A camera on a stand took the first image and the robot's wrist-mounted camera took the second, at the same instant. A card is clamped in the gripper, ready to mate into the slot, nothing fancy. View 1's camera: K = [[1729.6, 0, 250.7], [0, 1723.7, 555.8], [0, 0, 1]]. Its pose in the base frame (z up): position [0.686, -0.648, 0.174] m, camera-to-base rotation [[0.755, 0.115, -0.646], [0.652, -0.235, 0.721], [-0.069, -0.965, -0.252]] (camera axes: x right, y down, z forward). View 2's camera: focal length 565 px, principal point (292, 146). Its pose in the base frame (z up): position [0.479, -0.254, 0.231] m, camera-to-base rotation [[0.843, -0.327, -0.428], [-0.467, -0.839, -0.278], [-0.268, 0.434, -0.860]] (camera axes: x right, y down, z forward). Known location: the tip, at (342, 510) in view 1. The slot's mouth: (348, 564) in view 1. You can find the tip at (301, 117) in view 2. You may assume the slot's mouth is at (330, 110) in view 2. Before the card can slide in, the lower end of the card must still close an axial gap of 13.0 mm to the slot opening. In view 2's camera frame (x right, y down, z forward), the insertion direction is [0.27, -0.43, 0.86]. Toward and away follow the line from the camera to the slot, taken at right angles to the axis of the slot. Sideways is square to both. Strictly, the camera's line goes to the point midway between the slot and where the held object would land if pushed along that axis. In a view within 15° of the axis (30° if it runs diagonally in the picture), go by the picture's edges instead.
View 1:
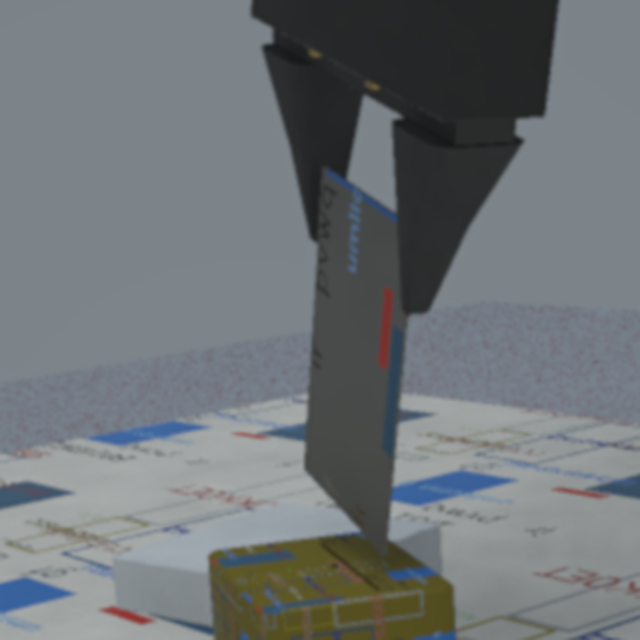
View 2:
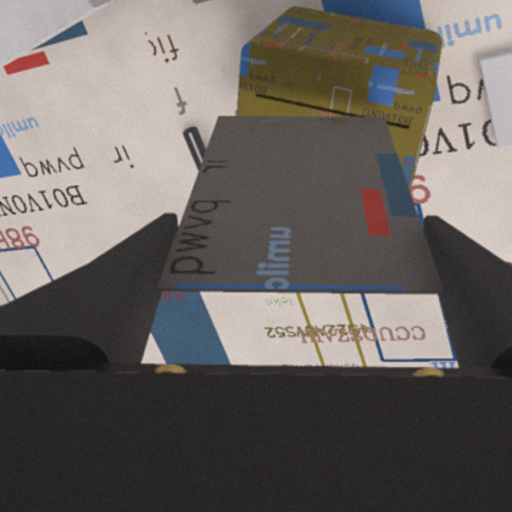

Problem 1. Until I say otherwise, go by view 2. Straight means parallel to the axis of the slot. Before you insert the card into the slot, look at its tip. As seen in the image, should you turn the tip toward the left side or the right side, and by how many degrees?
The right side, 12 degrees

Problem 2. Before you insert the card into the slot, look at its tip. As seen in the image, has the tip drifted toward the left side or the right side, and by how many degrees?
The left side, 12 degrees

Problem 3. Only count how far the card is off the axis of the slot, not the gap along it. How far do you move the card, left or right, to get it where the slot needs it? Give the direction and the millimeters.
7.3 mm right

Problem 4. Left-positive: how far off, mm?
7.3 mm

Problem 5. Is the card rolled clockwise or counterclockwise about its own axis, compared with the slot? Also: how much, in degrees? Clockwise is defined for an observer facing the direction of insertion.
counterclockwise, 7°

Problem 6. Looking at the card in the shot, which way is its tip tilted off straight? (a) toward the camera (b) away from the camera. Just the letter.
b

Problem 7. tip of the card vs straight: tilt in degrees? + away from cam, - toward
+8°

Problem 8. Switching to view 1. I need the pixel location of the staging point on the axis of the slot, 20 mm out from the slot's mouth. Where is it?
(344, 491)

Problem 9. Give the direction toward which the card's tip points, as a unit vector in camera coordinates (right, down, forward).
[-0.04, 0.88, 0.47]

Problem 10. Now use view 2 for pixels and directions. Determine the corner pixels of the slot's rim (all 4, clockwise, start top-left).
(258, 93), (406, 125), (405, 128), (258, 97)

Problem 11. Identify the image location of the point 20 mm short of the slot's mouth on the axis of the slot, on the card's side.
(317, 135)

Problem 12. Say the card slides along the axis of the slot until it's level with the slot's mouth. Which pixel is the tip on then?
(310, 102)

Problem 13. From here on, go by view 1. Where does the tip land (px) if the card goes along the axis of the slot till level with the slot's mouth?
(345, 557)

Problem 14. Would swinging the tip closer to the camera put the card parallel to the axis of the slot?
yes
